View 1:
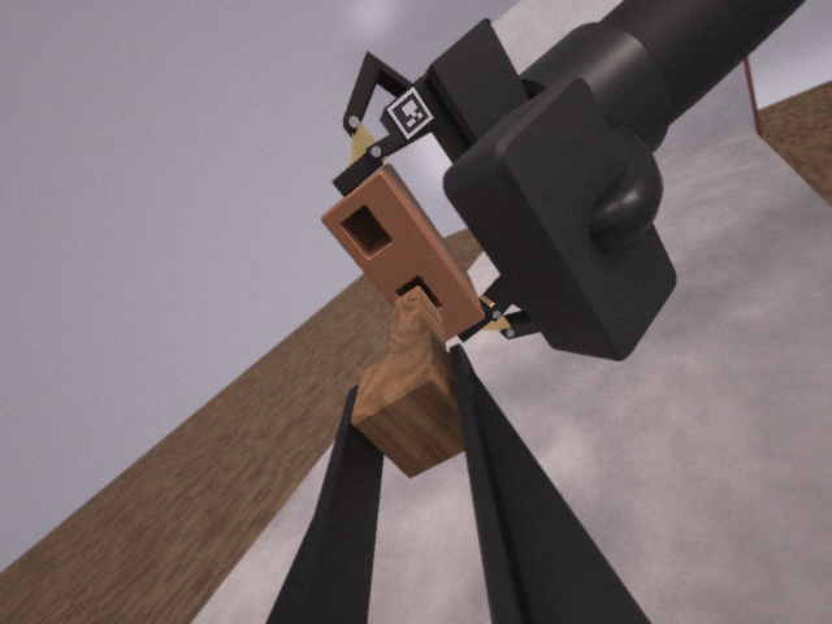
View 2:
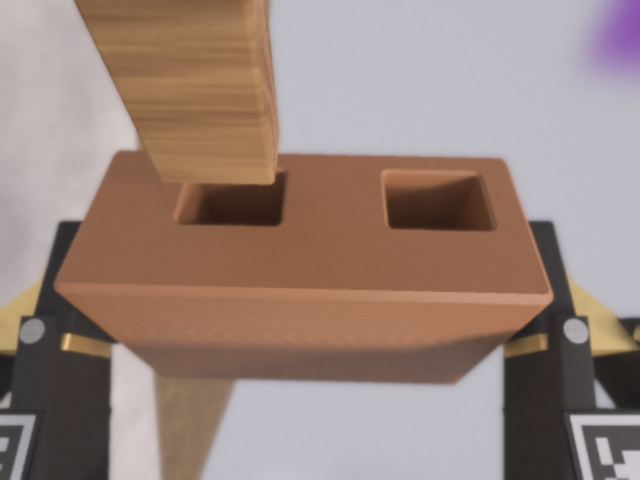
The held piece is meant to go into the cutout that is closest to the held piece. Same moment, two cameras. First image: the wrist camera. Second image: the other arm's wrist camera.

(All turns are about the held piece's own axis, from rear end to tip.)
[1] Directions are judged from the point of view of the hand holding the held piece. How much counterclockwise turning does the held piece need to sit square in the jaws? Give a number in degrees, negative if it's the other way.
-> -10

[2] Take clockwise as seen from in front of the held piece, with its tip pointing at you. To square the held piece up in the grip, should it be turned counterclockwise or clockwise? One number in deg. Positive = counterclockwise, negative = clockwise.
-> 10

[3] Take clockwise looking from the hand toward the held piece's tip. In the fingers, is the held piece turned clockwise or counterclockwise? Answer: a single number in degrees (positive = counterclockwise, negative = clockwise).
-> 10
